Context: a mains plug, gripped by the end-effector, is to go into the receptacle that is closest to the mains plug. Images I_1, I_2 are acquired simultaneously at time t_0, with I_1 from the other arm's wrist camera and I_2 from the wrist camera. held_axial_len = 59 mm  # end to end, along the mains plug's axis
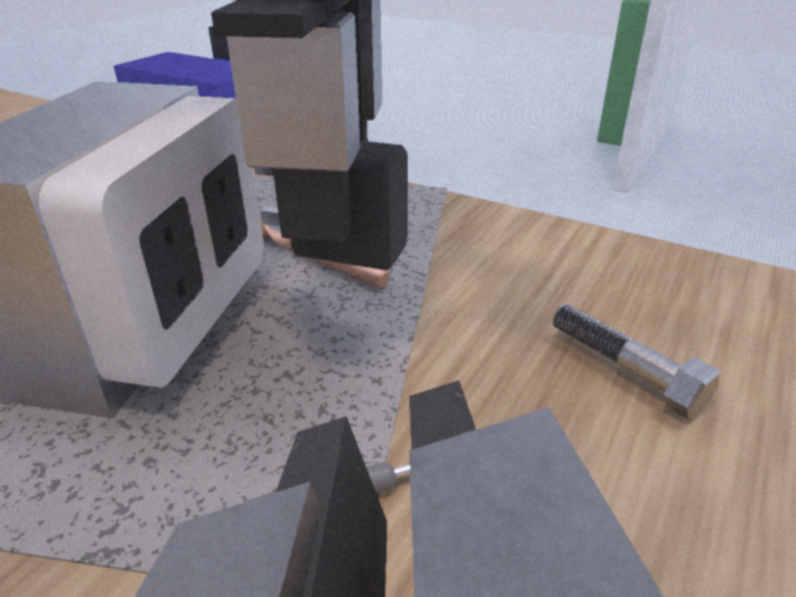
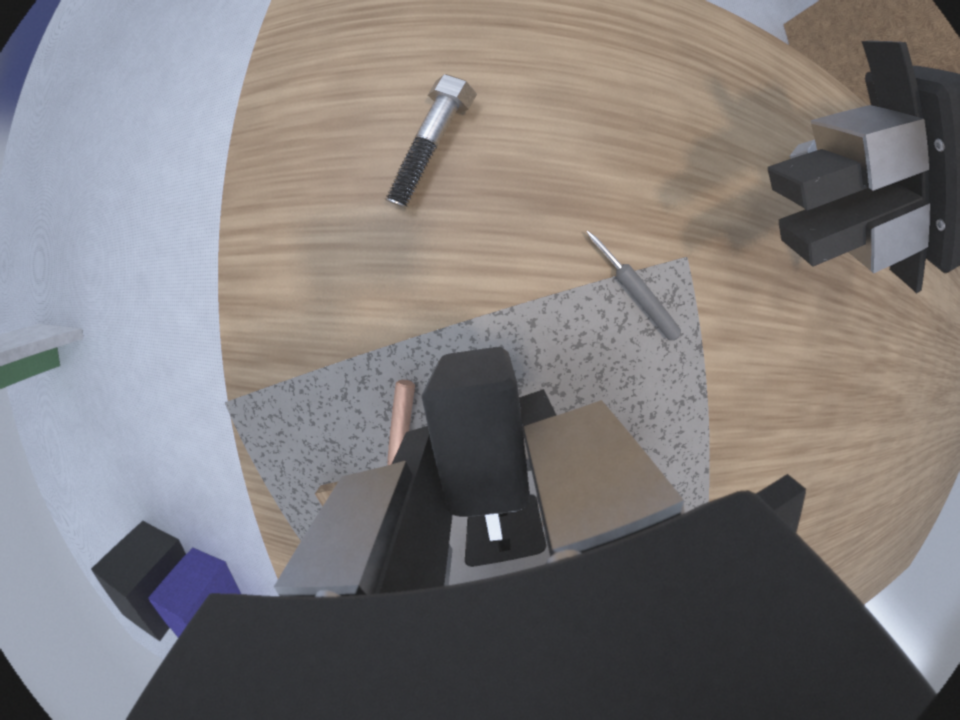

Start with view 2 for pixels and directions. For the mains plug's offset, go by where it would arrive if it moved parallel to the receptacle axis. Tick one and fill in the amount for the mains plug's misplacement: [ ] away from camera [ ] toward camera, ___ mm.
Toward camera, 10 mm
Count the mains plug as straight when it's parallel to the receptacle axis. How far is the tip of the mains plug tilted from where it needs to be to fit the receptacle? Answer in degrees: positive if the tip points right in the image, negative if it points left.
-7°
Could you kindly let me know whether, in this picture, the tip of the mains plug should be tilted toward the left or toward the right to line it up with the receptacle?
The tip should be tilted toward the right.
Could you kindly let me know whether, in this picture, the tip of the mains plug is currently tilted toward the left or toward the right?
The tip is tilted toward the left.
